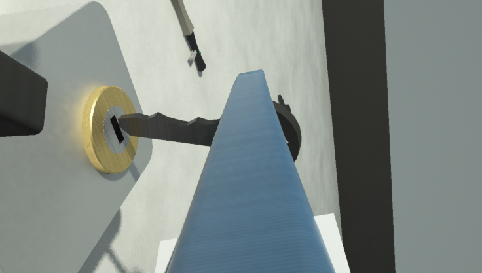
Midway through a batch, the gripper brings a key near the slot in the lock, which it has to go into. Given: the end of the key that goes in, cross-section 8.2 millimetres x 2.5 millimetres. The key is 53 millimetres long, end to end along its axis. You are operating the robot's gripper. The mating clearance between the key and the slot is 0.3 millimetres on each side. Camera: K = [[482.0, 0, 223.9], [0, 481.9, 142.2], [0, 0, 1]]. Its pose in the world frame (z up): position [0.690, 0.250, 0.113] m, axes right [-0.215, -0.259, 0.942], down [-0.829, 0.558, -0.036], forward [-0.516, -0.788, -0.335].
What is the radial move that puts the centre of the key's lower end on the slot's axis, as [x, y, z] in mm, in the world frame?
[-2.6, 0.8, 0.0]
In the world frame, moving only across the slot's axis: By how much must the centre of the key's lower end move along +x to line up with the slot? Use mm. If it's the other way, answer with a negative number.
-2.6
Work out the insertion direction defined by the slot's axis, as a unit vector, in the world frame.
[0.00, 0.00, -1.00]
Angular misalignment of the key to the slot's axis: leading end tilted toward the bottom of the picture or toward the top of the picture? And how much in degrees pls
9° up
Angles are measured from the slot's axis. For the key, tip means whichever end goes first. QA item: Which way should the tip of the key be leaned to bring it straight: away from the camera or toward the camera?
The tip should be leaned 2° away from the camera.
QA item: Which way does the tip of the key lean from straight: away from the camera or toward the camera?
The tip leans 2° toward the camera.
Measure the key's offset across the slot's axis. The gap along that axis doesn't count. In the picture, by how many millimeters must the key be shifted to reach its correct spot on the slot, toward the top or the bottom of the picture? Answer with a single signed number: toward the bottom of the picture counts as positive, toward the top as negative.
+2.6 mm
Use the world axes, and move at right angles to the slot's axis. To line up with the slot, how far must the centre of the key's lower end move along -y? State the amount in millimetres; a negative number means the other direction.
-0.8
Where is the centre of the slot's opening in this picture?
(117, 129)
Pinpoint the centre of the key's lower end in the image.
(120, 120)
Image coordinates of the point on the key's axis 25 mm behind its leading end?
(200, 130)
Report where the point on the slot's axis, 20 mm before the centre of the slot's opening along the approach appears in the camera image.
(179, 126)
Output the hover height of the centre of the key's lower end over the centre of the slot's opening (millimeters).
1.7
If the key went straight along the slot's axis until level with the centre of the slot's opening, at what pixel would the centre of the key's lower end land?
(115, 120)
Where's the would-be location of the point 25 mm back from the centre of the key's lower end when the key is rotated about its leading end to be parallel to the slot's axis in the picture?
(199, 115)
